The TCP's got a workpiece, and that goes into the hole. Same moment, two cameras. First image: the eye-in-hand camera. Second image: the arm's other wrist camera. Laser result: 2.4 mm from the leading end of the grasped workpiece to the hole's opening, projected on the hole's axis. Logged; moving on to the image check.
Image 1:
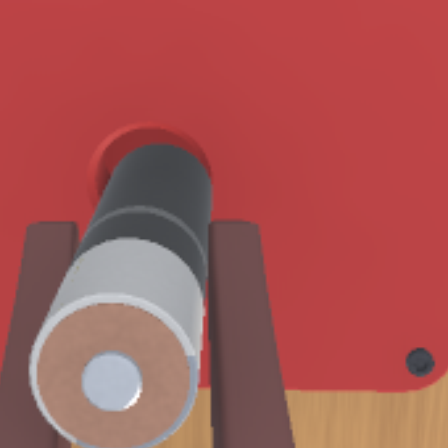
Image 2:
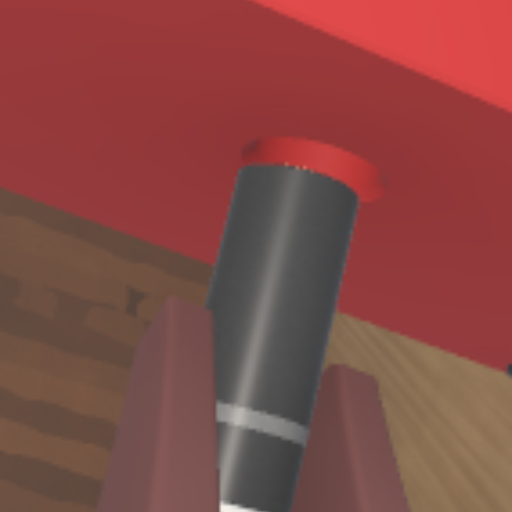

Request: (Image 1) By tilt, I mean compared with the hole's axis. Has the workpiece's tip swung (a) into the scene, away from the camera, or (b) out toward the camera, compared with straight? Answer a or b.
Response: a

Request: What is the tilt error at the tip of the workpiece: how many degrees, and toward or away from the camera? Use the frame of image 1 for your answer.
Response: 3° away from the camera

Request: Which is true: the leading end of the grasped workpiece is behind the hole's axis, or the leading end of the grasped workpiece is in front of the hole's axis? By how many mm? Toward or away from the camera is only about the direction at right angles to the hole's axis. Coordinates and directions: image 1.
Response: Behind, 0.5 mm
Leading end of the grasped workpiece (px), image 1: (160, 193)
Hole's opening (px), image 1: (149, 182)
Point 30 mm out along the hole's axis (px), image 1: (137, 282)
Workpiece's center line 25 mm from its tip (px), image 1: (142, 262)
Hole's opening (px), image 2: (314, 171)
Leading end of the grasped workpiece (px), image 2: (299, 184)
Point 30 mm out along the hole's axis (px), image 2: (249, 421)
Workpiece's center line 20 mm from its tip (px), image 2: (259, 353)
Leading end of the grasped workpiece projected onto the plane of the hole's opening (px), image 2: (304, 165)
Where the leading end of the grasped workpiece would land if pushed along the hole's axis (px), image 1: (161, 187)
